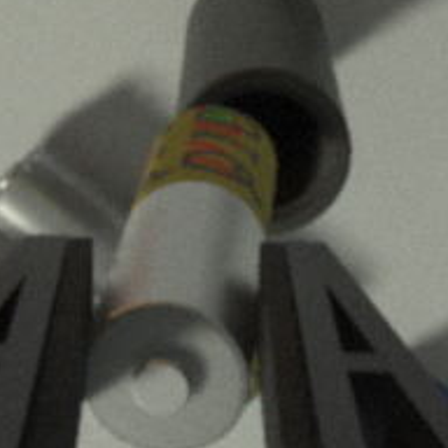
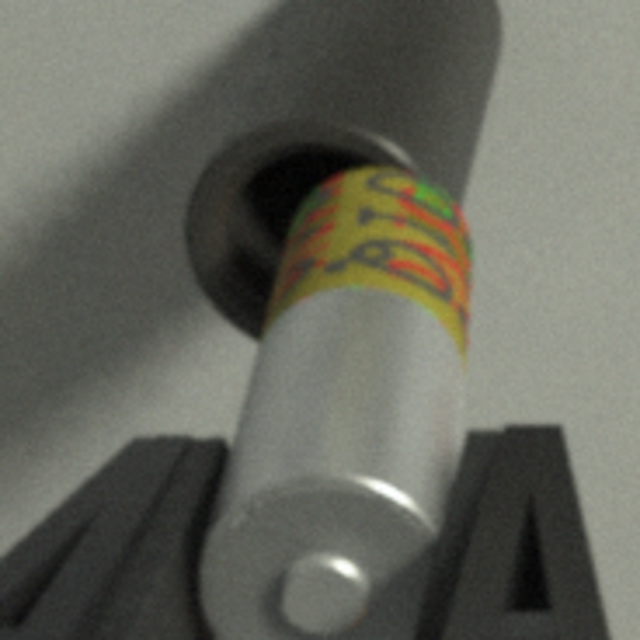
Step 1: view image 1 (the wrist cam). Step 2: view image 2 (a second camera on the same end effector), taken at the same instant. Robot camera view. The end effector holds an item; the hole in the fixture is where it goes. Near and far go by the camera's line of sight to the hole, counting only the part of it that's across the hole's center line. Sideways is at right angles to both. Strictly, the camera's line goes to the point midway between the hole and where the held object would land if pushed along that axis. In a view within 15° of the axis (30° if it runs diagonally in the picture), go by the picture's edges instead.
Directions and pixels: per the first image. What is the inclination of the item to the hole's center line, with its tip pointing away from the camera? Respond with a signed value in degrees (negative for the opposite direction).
-1

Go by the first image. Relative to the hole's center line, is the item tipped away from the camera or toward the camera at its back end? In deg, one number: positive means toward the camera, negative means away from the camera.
-1

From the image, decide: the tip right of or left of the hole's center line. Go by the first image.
Left

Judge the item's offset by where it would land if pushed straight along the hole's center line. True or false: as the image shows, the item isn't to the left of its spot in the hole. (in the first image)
False

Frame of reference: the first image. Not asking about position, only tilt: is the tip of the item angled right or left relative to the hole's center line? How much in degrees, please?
Right, 4°

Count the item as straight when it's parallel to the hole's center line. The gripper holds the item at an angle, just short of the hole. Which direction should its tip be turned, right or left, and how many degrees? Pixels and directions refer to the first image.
Left, 4 degrees

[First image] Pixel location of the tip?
(213, 164)

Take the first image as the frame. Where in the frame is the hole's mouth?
(261, 154)

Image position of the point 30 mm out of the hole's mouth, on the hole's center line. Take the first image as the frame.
(267, 257)

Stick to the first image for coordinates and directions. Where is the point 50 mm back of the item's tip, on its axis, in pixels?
(163, 381)

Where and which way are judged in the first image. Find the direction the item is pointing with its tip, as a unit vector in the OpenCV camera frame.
[0.11, -0.30, 0.95]

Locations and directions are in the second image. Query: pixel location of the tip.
(381, 252)

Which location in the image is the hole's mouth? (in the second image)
(316, 243)

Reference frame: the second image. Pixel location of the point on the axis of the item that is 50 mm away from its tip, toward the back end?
(325, 588)

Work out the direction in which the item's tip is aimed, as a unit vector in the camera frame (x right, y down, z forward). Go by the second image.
[-0.09, -0.34, 0.94]

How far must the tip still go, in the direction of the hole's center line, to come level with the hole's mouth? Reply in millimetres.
2.9 mm

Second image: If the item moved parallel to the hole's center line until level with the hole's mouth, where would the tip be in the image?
(385, 237)

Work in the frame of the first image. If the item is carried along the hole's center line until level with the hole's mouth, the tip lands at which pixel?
(214, 155)
